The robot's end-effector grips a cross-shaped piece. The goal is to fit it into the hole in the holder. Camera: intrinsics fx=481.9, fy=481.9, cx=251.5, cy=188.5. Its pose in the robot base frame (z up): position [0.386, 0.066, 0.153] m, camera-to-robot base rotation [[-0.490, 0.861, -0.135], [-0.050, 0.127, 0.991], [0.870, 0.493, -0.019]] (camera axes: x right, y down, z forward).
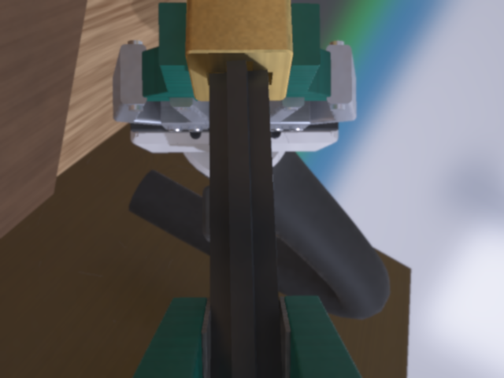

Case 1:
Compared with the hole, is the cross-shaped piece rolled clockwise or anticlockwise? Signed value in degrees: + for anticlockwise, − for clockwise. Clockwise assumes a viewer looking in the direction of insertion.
5
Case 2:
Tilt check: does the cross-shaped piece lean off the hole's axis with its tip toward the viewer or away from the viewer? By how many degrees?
1 degree away
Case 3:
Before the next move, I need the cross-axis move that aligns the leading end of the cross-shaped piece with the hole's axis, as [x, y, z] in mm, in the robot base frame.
[0.1, 1.6, 0.3]
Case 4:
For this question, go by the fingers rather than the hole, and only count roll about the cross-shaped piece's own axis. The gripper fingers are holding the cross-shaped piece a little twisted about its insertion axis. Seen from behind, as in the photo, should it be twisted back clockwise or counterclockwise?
Clockwise
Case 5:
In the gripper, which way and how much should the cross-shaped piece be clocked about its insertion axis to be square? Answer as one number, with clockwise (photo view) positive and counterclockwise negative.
5°
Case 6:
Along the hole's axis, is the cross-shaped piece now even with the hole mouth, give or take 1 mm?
yes
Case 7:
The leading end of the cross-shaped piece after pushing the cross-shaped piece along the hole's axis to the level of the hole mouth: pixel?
[239, 75]
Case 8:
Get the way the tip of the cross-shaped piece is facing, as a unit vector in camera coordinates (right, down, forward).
[-0.03, -0.95, 0.30]
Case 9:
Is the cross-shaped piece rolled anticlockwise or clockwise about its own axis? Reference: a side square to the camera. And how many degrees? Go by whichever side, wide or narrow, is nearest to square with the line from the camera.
5 degrees anticlockwise
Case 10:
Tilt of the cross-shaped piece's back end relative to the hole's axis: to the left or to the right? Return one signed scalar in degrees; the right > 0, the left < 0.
1
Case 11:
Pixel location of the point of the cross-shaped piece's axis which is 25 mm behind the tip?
[242, 185]
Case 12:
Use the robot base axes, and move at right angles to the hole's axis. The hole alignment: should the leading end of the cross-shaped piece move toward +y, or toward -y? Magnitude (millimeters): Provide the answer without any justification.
1.6 mm +y
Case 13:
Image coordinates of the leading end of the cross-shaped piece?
[239, 76]
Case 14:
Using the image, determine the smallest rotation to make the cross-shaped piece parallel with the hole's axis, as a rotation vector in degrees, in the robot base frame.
[0, 1, 1]
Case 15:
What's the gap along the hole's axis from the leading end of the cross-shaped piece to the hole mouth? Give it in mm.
0.3 mm
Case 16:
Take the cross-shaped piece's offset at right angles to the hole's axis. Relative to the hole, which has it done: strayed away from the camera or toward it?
toward
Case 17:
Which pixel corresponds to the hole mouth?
[239, 79]
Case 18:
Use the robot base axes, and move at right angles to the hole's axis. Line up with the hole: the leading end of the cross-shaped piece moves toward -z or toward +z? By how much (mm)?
0.3 mm +z
